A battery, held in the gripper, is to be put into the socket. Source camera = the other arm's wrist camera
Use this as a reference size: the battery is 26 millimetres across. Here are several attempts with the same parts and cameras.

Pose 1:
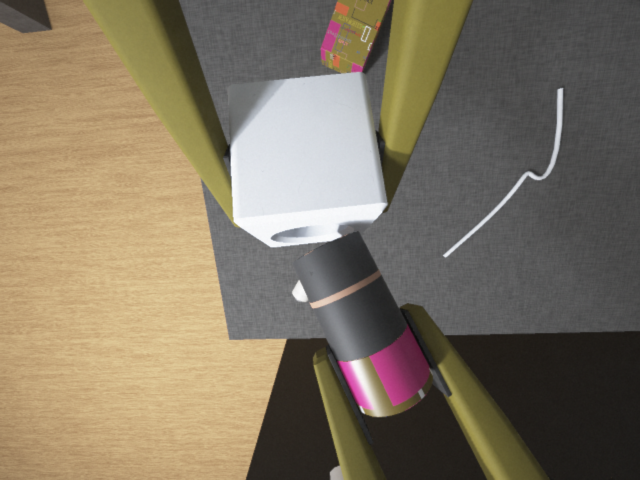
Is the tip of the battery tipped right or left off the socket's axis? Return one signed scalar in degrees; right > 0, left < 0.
-20
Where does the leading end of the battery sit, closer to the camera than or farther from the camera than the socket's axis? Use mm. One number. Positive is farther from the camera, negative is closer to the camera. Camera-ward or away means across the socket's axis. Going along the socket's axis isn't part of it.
-6.0
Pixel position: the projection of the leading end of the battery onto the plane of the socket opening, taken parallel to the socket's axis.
[323, 230]
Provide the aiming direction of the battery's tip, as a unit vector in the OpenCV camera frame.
[-0.44, -0.89, 0.14]

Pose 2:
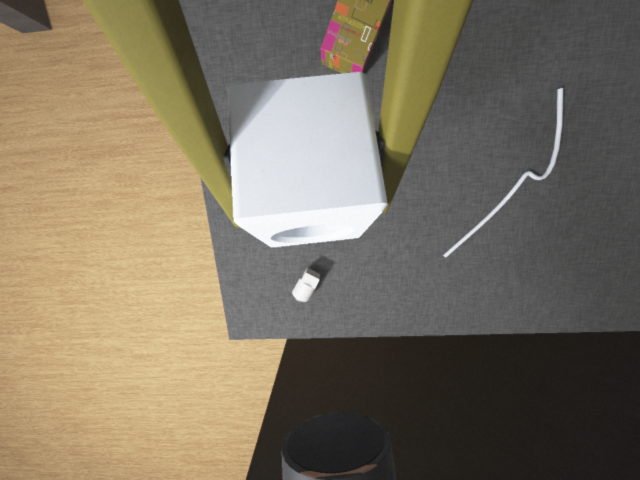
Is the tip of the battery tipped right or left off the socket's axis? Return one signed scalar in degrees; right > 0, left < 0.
1
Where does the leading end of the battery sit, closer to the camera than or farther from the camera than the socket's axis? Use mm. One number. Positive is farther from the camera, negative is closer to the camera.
-22.8
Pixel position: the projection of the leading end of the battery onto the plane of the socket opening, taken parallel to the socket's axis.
[311, 219]
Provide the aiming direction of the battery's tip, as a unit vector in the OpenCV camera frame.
[-0.09, -0.97, 0.24]

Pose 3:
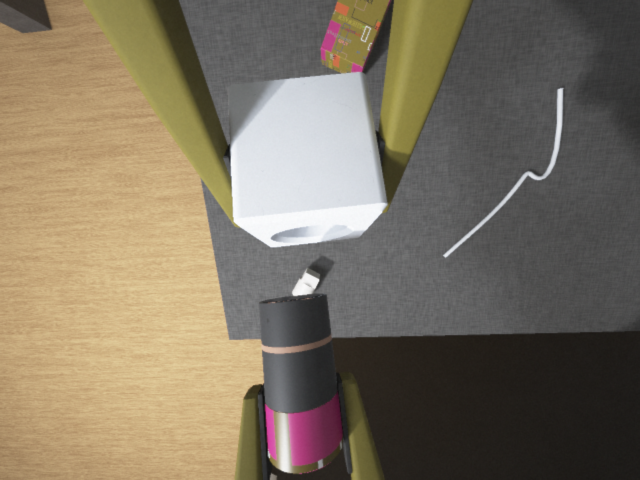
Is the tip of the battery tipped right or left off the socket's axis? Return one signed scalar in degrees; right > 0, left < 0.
0
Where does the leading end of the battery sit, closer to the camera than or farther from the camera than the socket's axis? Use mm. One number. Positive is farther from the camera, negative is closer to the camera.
5.8
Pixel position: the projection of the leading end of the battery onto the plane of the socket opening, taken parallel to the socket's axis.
[288, 240]
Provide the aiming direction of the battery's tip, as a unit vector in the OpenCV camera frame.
[-0.11, -0.98, 0.17]

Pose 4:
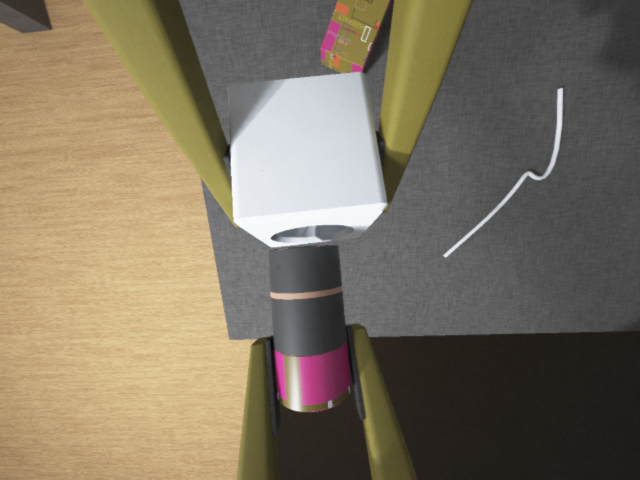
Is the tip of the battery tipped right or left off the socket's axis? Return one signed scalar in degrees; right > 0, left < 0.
1
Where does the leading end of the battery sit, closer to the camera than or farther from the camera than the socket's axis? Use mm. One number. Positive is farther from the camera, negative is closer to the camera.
-1.3
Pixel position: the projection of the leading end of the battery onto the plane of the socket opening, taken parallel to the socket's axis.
[302, 235]
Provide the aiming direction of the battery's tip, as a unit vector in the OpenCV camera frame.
[-0.08, -0.99, 0.08]

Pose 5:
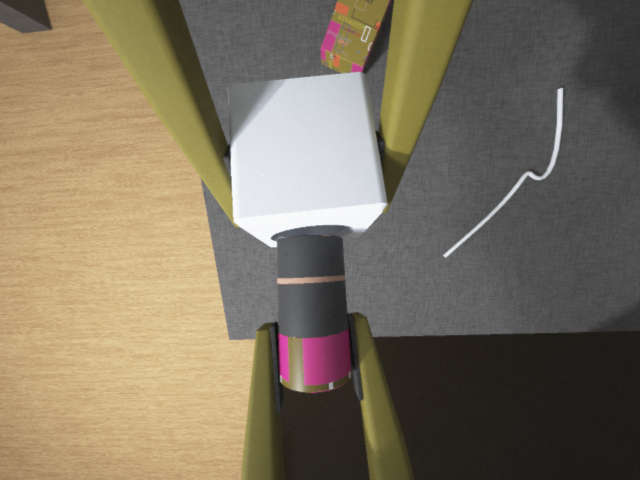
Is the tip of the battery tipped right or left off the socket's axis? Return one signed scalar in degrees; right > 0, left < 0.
3
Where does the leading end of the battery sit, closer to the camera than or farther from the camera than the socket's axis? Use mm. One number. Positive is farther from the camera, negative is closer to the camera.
3.6
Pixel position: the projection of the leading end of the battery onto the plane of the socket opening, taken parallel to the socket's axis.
[309, 237]
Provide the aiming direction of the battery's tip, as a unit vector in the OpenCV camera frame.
[-0.05, -0.99, 0.14]

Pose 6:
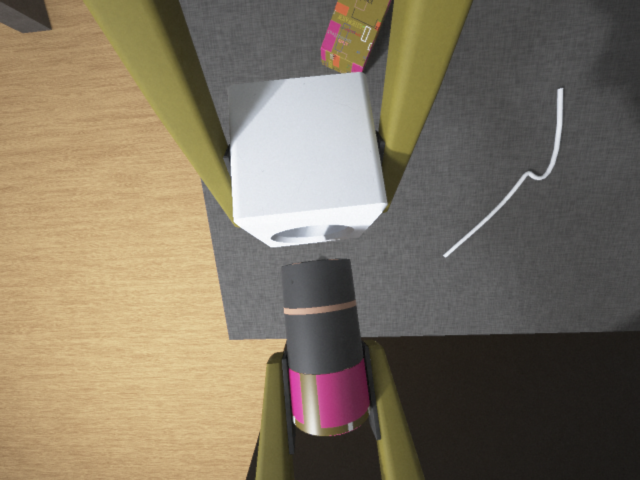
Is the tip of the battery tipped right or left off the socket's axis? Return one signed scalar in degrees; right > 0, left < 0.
0
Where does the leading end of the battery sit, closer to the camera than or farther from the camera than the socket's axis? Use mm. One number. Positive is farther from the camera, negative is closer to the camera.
0.0
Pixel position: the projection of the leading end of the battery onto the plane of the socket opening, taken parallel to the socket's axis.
[312, 235]
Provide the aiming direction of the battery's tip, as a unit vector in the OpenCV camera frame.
[-0.11, -0.98, 0.17]

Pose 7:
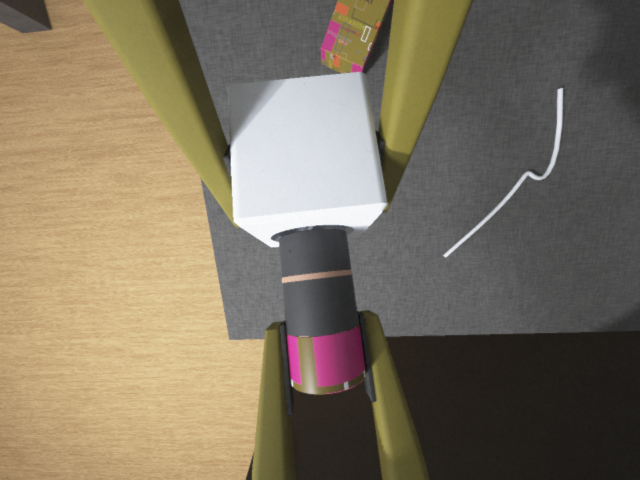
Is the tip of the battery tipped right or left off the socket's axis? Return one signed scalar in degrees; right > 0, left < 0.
0
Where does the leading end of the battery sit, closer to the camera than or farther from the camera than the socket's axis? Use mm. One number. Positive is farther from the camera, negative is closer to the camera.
0.8
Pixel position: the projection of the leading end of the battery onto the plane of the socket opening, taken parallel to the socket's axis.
[312, 235]
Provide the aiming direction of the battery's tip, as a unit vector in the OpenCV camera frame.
[-0.12, -0.98, 0.17]

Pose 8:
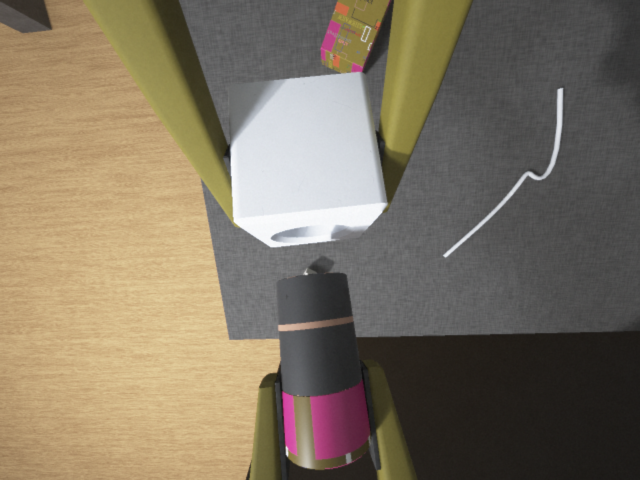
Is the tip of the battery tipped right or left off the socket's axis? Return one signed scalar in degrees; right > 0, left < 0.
0
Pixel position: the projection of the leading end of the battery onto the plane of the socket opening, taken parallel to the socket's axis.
[307, 235]
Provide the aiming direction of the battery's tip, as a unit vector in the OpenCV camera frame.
[-0.12, -0.95, 0.29]
